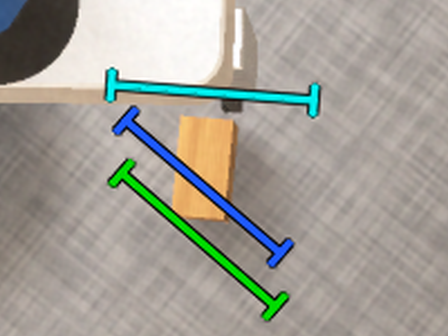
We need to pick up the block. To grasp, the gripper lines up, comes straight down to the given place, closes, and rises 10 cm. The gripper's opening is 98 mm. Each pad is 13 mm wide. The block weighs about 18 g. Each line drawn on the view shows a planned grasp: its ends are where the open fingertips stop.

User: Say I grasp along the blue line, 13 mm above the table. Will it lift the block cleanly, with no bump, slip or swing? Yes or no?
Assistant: Yes
